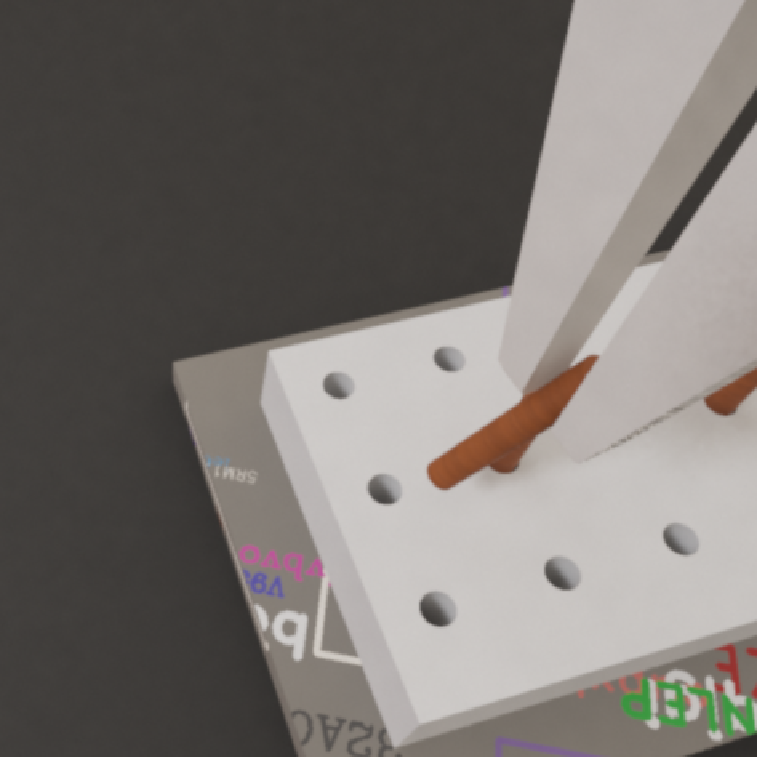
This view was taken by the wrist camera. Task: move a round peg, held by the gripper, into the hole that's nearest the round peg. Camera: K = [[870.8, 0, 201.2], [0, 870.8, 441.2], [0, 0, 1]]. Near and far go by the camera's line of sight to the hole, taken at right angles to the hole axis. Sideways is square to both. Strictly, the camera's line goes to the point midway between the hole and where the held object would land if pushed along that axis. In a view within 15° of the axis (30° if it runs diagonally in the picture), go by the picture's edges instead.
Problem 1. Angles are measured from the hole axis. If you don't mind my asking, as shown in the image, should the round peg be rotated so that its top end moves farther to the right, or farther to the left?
Its top end should move 20° farther to the left.
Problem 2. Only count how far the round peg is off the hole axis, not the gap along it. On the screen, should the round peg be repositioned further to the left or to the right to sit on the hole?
It should be repositioned further to the left.
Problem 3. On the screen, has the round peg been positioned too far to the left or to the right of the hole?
It has been positioned too far to the right.
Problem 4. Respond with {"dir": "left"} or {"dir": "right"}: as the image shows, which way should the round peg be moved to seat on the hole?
{"dir": "left"}
